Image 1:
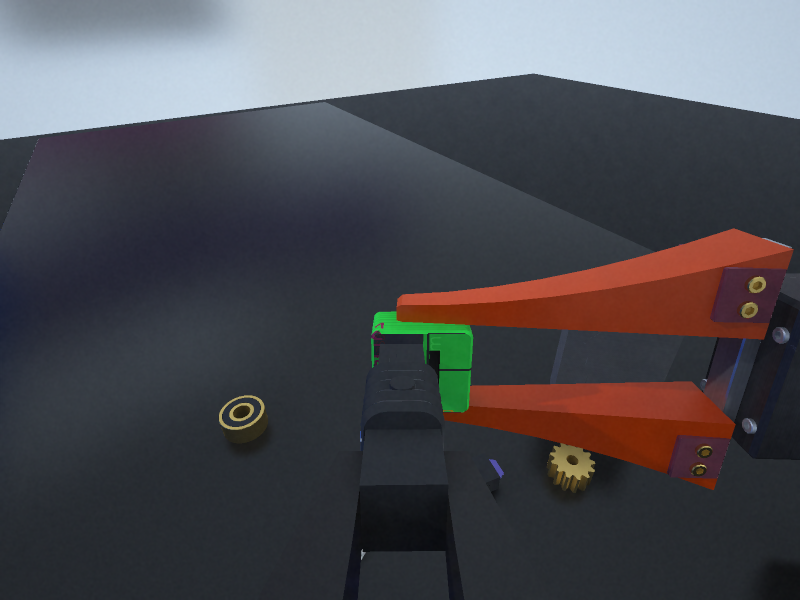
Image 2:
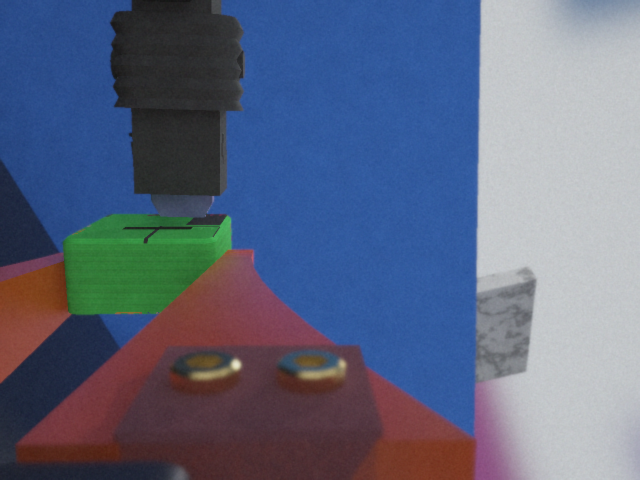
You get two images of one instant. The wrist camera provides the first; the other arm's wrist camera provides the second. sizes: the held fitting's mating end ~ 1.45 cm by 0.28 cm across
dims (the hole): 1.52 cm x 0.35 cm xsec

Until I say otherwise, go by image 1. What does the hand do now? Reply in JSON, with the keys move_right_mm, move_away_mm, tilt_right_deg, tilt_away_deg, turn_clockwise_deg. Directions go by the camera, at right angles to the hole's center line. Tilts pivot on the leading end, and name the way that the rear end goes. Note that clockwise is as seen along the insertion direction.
{"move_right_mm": 10.6, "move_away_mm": 4.3, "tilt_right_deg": -1, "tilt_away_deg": 1, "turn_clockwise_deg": 0}
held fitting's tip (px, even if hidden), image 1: (401, 362)
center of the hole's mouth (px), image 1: (434, 370)
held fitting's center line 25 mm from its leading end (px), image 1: (402, 407)
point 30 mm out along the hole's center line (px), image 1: (441, 430)
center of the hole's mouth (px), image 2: (157, 228)
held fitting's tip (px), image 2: (183, 216)
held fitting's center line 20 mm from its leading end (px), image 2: (181, 132)
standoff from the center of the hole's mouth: 0.9 mm
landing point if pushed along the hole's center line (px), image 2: (183, 219)
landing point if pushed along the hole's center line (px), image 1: (401, 360)
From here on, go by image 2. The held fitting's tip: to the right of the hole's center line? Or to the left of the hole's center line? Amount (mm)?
5.8 mm right
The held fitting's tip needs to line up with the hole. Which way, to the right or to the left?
left
